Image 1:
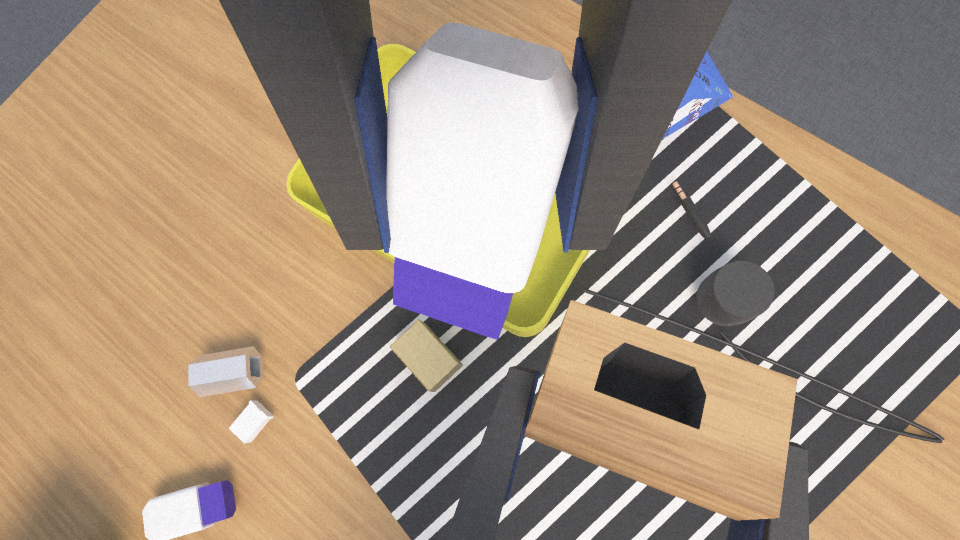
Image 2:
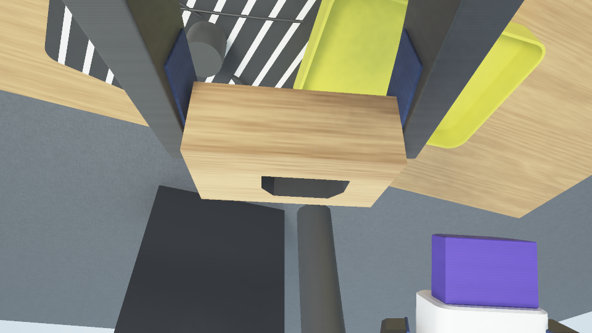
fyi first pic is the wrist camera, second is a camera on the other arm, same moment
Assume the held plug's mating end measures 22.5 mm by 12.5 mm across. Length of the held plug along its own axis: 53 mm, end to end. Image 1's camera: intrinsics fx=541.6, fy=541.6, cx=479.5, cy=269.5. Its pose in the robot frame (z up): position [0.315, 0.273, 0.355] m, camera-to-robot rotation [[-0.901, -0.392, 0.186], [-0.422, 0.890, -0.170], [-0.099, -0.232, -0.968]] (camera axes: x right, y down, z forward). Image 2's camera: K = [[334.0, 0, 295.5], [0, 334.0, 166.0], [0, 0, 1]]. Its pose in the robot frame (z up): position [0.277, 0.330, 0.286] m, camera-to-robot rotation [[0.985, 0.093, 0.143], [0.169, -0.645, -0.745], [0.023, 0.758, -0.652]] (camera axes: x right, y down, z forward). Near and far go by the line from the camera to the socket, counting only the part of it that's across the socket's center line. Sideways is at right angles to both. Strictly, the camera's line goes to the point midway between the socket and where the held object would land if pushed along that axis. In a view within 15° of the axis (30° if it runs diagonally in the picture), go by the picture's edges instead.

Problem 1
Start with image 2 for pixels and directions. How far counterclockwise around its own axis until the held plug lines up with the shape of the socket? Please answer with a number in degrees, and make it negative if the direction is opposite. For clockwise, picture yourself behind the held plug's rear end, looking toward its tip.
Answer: -2
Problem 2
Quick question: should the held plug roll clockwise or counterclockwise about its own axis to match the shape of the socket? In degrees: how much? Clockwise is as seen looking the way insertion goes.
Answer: clockwise, 2 degrees
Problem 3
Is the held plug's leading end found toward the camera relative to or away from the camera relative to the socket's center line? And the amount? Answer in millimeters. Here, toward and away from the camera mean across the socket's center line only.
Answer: away, 14 mm
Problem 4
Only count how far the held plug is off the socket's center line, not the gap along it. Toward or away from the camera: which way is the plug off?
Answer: Away from the camera
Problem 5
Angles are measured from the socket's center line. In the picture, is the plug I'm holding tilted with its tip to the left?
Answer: No
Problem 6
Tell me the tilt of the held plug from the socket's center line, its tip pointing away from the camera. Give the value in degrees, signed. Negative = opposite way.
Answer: -19
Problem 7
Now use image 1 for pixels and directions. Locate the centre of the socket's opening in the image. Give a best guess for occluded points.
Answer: [652, 381]
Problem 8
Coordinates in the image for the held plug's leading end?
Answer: [454, 301]
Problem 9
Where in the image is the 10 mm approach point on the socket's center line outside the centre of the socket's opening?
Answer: [667, 369]
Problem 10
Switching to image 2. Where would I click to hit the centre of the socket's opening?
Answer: [303, 188]
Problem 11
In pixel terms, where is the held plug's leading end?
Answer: [476, 237]
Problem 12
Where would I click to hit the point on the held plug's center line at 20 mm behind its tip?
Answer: [477, 317]
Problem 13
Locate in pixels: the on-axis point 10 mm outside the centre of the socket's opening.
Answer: [303, 223]
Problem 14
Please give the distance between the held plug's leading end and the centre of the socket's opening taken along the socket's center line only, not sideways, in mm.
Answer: 12 mm
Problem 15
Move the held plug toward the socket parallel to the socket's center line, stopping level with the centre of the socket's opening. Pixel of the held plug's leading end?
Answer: [466, 193]
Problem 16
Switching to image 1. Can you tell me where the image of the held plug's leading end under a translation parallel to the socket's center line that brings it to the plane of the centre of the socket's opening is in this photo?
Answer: [456, 322]
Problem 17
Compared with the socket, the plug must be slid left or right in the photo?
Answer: Right
